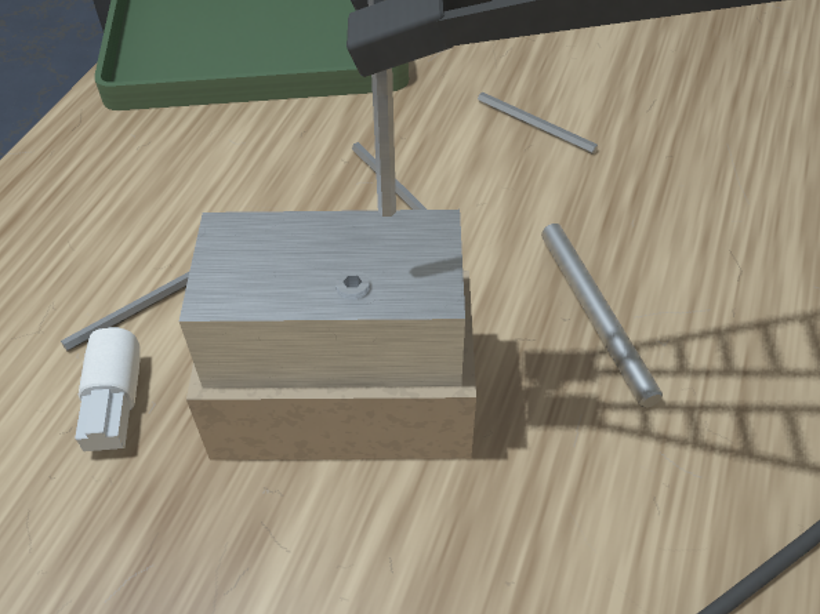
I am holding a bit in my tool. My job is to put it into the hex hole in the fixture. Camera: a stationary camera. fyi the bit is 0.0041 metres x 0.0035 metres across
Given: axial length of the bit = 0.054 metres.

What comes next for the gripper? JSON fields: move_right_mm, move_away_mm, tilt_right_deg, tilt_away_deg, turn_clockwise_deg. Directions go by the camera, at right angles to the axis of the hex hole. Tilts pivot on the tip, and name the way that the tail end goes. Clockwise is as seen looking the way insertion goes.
{"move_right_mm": -9.1, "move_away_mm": -4.0, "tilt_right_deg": -1, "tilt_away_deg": -6, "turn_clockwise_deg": 0}
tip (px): (387, 212)
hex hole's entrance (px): (352, 281)
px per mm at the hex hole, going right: 4.2
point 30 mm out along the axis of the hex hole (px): (342, 179)
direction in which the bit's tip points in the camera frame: [0.02, 0.66, 0.75]
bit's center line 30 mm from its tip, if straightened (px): (381, 93)
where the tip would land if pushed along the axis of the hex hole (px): (389, 267)
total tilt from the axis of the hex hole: 6°
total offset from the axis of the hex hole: 10 mm
